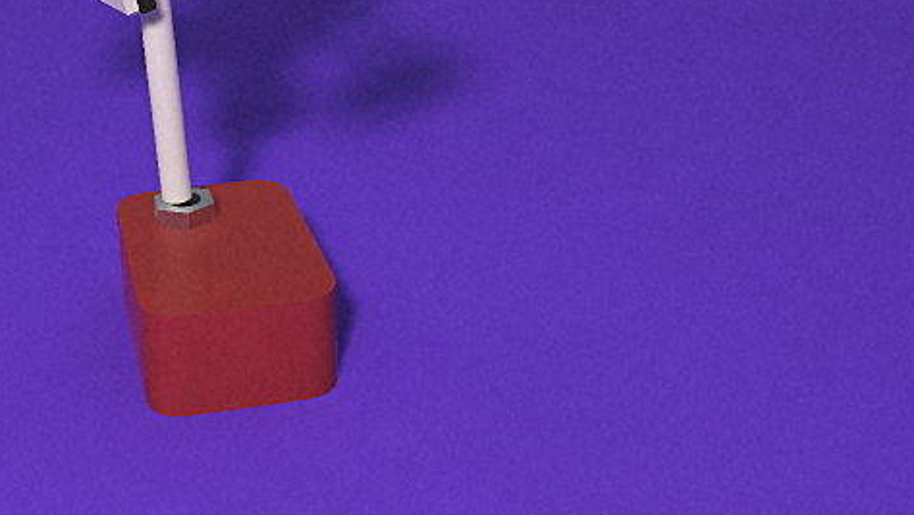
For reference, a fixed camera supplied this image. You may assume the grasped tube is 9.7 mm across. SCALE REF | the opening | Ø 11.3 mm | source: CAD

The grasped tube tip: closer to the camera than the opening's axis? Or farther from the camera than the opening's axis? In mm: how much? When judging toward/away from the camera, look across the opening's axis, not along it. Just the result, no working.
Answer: Farther, 1.6 mm
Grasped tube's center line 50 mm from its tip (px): x=160, y=50
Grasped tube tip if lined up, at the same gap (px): x=183, y=198
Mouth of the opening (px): x=183, y=199
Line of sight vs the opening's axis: 64.8°
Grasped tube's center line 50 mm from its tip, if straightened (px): x=167, y=49
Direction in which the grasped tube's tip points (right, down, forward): [0.09, 0.91, 0.40]

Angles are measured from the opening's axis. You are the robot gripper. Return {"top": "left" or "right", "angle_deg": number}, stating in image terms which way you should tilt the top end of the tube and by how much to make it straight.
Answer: {"top": "right", "angle_deg": 2.5}
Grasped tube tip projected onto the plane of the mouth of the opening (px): x=177, y=197
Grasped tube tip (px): x=177, y=196
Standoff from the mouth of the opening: 0.4 mm
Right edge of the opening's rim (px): x=201, y=198
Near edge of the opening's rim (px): x=184, y=207
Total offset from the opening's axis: 2.6 mm
